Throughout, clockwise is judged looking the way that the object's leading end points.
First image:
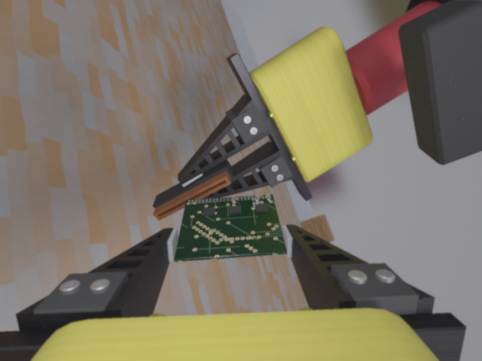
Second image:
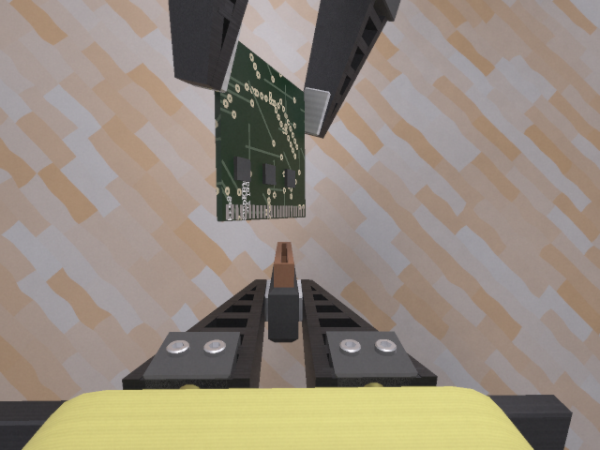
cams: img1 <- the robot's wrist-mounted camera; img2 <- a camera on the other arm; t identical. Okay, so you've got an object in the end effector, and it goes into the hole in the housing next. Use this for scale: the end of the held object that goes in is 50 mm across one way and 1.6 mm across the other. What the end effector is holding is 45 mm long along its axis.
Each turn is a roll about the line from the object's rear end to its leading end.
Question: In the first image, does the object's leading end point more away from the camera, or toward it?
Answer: Away

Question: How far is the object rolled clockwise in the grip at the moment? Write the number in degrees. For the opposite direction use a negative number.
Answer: -3.1
